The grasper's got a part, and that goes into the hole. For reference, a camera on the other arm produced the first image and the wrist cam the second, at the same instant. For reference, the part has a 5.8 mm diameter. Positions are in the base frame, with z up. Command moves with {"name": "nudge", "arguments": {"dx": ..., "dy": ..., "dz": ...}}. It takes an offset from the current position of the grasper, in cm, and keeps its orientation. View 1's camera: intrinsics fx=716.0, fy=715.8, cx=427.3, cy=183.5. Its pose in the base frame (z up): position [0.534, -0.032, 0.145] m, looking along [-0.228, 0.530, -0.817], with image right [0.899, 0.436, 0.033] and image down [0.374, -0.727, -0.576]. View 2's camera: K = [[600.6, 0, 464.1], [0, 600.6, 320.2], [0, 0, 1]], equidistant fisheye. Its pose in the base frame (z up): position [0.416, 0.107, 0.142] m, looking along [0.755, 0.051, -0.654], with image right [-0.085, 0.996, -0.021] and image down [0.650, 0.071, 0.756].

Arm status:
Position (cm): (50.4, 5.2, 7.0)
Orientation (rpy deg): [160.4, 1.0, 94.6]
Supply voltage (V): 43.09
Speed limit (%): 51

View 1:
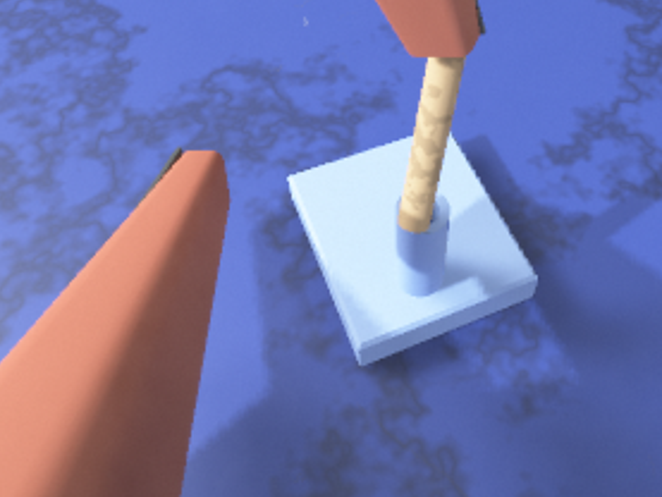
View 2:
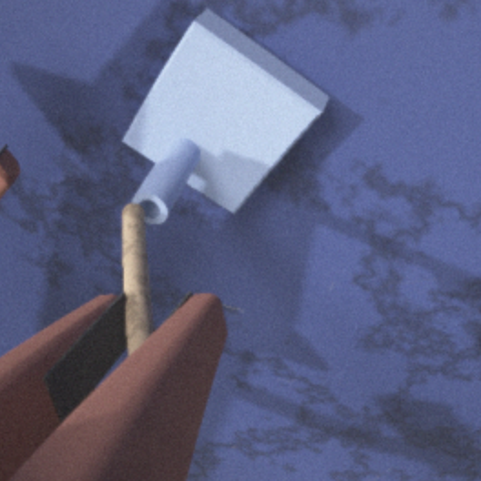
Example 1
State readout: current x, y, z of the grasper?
(50.4, 5.2, 7.0)
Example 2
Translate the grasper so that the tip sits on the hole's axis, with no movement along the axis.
{"name": "nudge", "arguments": {"dx": 0.0, "dy": 0.4, "dz": 0.0}}
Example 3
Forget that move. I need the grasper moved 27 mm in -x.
{"name": "nudge", "arguments": {"dx": -2.7, "dy": 0.0, "dz": 0.0}}
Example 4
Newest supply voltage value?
43.09 V
